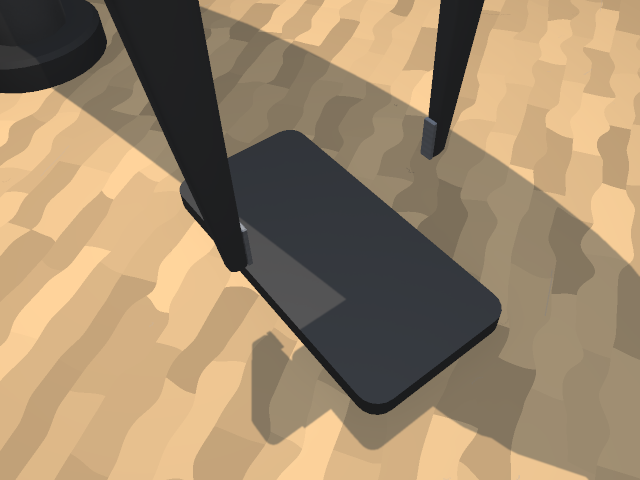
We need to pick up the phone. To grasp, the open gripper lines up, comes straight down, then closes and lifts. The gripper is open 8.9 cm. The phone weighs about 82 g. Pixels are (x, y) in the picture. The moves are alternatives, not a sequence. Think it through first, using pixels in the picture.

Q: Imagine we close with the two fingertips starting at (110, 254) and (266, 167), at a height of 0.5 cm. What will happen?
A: Way in: a finger hits the phone at (268, 162).
Answer: A finger hits the phone on the way in.

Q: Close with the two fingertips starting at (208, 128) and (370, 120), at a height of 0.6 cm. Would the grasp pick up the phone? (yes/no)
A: Way in: clear.
Between the pads: nothing. They close 0.5 cm to the side of it.
Answer: no

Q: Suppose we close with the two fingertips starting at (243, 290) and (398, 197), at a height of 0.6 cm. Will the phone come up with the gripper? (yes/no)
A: Way in: clear.
The fingers overlap it by 0.3 cm from their tips.
Width at the pads: 7.3 cm
Once gripped, the pads press on it head-on.
Weight: about 82 g
Center of mass: (325, 247), 0.2 cm horizontally from the middle of where it's gripped
The pads can hold that.
Answer: yes

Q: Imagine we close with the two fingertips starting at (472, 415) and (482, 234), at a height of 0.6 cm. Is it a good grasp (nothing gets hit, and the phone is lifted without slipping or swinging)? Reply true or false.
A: Way in: clear.
The fingers overlap it by 0.4 cm from their tips.
They meet a corner or a slope.
That's too steep for friction to hold.
Answer: false

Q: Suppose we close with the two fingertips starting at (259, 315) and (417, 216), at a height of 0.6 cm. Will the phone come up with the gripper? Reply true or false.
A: Way in: clear.
The fingers overlap it by 0.3 cm from their tips.
Width at the pads: 7.3 cm
Once gripped, the pads press on it head-on.
Weight: about 82 g
Center of mass: (325, 247), 1.3 cm horizontally from the middle of where it's gripped
The pads can hold that.
Answer: true

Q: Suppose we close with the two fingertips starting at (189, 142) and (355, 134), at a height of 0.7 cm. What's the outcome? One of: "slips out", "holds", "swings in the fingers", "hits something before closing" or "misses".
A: Way in: clear.
The fingers overlap it by 0.2 cm from their tips.
They meet a corner or a slope.
That's too steep for friction to hold.
Answer: slips out

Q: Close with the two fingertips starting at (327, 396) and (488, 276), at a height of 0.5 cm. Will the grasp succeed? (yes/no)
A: Way in: clear.
The fingers overlap it by 0.4 cm from their tips.
Width at the pads: 7.3 cm
Once gripped, the pads press on it head-on.
Weight: about 82 g
Center of mass: (325, 247), 5.8 cm horizontally from the middle of where it's gripped
The pads can hold that.
Answer: yes

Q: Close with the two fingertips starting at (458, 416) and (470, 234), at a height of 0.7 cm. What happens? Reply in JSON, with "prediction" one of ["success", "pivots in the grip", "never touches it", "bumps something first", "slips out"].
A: Way in: clear.
The fingers overlap it by 0.2 cm from their tips.
They meet a corner or a slope.
That's too steep for friction to hold.
Answer: {"prediction": "slips out"}
